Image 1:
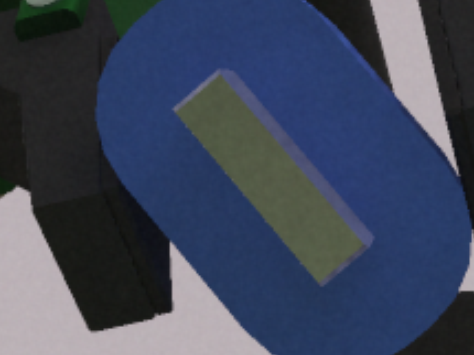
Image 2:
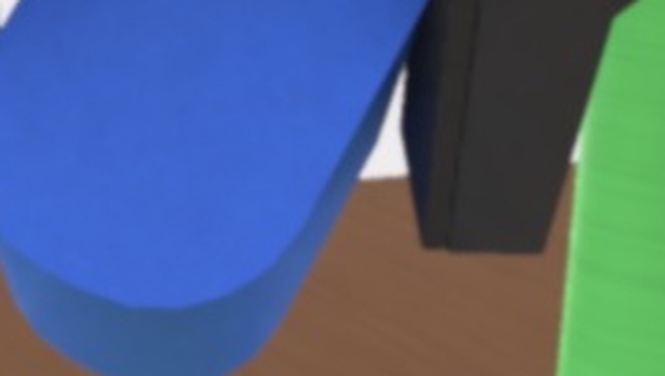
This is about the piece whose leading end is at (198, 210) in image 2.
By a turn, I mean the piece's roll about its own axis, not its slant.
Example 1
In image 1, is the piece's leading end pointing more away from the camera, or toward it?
toward
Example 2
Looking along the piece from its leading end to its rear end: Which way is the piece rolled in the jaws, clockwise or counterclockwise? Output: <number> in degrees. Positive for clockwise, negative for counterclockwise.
-27
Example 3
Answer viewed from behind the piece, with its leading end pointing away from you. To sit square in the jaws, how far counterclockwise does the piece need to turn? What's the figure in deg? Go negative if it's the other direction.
27
